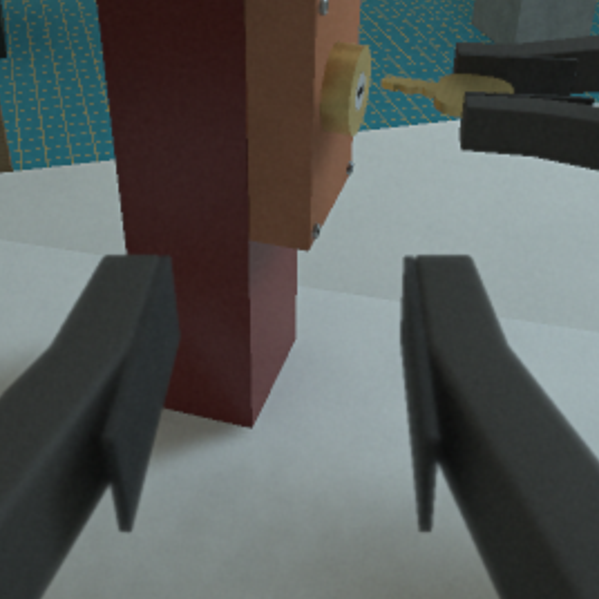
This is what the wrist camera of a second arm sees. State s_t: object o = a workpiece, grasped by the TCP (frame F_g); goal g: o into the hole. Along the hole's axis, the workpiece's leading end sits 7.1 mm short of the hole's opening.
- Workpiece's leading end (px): (381, 83)
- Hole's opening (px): (360, 91)
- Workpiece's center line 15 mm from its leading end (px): (426, 89)
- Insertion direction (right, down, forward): [-0.96, -0.18, 0.19]
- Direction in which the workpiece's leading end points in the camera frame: [-0.96, -0.18, 0.19]
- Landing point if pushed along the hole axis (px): (360, 79)

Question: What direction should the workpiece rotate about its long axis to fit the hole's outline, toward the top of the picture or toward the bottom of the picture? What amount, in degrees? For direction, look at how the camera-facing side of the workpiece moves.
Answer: Unclear from this view: probably between 20° up and 29° down. I'd look again from closer, or from another side.

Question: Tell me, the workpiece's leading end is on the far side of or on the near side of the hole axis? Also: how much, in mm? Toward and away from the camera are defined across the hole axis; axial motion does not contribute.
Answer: Can't tell exactly from this view: somewhere between 10.0 mm to the near side and 7.0 mm to the far side. A closer look or another angle would help.
